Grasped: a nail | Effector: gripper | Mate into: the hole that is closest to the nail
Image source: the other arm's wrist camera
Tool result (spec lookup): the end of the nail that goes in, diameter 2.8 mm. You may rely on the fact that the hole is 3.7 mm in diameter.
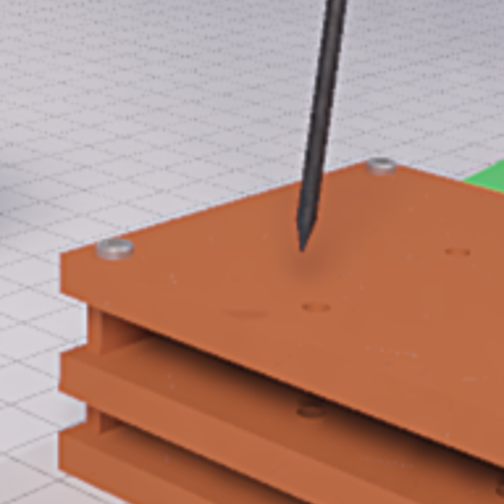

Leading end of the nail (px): [301, 252]
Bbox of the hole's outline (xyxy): [302, 302, 330, 312]
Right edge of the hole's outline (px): [330, 308]
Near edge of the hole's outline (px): [316, 312]
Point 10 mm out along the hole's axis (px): [320, 236]
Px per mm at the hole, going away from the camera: 2.7
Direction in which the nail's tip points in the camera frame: [-0.14, 0.99, 0.08]
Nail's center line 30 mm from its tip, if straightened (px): [313, 28]
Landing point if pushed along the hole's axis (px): [298, 308]
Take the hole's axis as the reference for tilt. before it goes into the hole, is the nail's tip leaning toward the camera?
yes
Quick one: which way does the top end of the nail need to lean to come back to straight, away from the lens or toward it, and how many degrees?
Toward the lens, 13°
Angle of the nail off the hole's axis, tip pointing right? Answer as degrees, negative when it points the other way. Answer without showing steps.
-5
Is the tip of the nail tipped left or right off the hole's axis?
Left
